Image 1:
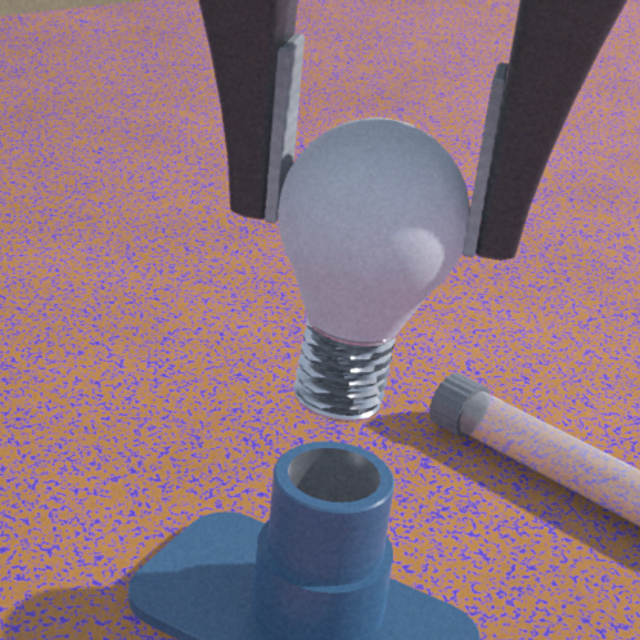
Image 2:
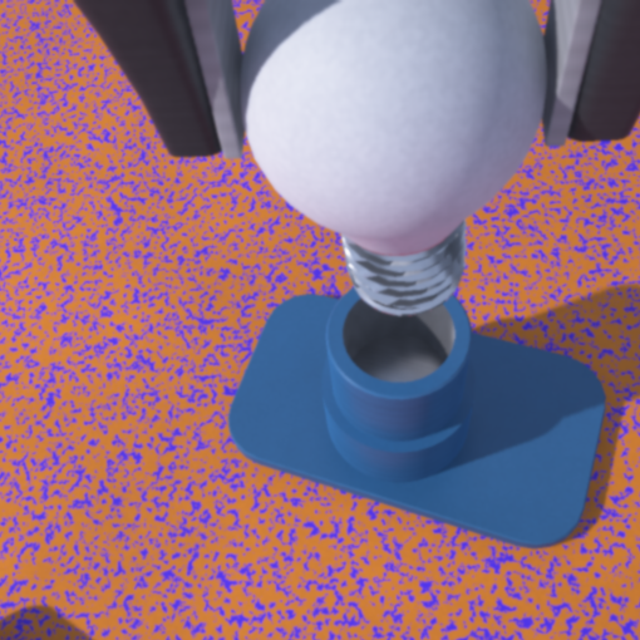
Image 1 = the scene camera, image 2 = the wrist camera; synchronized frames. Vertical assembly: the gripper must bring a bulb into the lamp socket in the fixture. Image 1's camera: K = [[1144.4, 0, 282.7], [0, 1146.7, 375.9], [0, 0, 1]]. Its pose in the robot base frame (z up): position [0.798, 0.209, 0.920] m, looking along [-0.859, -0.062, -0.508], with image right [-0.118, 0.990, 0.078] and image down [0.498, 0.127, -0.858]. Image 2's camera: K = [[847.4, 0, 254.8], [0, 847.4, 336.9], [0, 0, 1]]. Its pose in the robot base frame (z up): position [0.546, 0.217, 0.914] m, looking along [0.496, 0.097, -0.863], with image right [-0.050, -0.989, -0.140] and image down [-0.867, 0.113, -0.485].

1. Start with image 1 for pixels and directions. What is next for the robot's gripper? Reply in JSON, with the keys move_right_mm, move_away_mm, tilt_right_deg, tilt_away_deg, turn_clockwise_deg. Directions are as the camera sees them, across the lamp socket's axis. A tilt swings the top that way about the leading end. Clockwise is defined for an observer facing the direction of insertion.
{"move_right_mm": 1.2, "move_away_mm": 0.8, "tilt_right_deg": -4, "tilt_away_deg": -1, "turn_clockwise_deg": 0}
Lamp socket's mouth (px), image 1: [334, 474]
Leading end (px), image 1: [336, 399]
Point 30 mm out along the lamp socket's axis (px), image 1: [350, 339]
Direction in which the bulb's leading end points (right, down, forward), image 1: [-0.15, 0.86, 0.49]
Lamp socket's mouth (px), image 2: [398, 332]
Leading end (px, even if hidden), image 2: [406, 268]
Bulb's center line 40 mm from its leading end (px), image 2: [387, 68]
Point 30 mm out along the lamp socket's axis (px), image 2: [399, 222]
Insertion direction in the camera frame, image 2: [0.14, 0.49, 0.86]
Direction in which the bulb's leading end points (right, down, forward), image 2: [0.20, 0.46, 0.87]
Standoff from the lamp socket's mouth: 17 mm
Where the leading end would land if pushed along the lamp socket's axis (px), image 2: [404, 327]
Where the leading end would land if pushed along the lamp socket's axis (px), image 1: [327, 475]

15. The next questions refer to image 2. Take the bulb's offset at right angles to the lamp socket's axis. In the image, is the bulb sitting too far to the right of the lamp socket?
Yes

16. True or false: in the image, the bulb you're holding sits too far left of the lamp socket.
False

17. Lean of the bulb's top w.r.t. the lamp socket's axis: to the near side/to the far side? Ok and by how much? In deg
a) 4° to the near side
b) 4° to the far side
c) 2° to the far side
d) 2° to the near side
d

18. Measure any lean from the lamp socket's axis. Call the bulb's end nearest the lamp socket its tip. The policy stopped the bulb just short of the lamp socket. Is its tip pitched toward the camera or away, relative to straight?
Its tip is pitched away from the camera.
